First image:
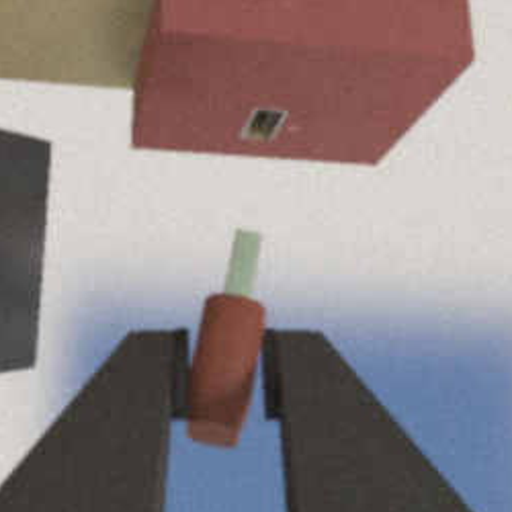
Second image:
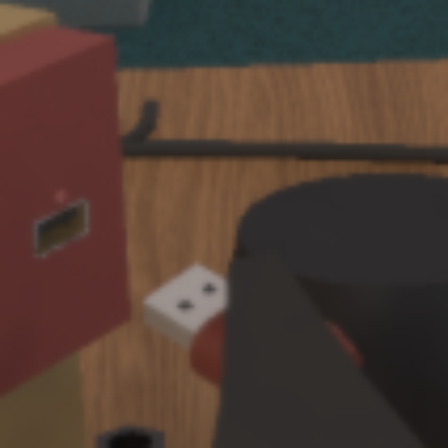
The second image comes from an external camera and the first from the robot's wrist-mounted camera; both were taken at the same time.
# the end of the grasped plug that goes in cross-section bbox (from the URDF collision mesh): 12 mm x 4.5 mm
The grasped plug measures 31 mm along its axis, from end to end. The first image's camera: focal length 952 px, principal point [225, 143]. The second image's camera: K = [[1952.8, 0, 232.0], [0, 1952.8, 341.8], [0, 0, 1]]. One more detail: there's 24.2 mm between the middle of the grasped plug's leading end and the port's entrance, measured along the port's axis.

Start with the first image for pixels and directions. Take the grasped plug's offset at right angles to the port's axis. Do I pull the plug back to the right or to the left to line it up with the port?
right
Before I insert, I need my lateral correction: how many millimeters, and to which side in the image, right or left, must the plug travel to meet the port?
2.8 mm, right
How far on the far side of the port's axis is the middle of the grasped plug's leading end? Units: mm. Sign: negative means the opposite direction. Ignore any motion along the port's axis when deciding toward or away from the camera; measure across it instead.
-5.0
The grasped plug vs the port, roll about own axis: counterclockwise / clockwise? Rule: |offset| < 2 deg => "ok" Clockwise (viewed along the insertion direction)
Counterclockwise
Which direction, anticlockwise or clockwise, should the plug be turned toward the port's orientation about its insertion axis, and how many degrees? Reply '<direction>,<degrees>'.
clockwise,11
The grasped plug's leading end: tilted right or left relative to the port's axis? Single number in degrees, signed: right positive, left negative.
11
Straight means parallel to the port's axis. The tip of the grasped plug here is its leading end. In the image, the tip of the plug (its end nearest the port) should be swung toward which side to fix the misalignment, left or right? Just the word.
left
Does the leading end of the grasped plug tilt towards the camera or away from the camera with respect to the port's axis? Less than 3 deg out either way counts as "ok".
Away
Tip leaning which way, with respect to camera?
Away from the camera.
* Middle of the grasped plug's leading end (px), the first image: [248, 246]
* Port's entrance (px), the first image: [263, 124]
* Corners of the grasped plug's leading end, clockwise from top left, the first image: [236, 228], [263, 233], [260, 263], [234, 258]
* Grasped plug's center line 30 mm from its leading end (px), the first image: [213, 425]
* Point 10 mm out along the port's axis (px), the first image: [264, 176]
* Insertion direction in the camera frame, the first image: [0.00, -0.92, 0.38]
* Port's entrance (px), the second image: [61, 227]
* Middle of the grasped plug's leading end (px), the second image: [169, 292]
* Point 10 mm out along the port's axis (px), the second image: [111, 240]
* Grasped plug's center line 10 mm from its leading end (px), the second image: [218, 321]
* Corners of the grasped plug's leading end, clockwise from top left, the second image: [141, 299], [196, 262], [196, 285], [142, 322]
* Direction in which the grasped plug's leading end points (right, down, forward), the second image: [-0.74, -0.45, 0.50]
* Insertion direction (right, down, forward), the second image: [-0.82, -0.23, 0.52]
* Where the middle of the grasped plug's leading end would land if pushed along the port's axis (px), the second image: [46, 259]
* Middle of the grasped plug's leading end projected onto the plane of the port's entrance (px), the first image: [247, 113]
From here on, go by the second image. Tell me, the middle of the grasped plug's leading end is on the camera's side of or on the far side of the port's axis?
Camera's side
